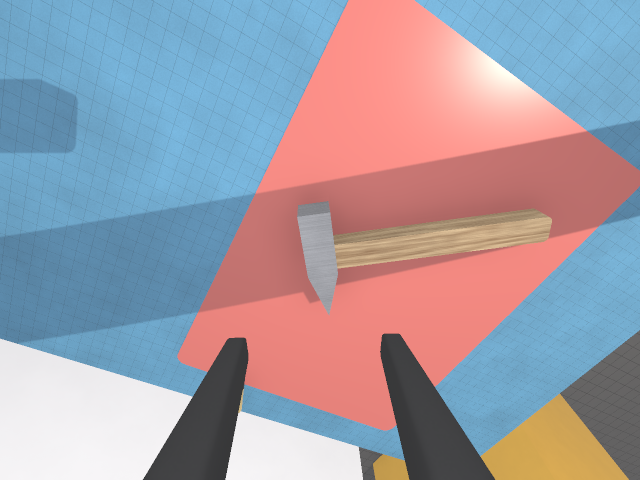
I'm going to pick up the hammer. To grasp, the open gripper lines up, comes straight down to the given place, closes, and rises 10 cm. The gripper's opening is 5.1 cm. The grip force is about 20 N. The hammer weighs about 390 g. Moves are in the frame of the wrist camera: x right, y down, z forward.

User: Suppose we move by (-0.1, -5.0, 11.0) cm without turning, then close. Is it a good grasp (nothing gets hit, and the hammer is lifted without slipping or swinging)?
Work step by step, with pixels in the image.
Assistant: Open fingertips: (281, 228) and (350, 226)
Their height above the table: 2.8 cm
Way in: clear.
Between the pads: nothing. They close 0.4 cm short of it.
Answer: No.
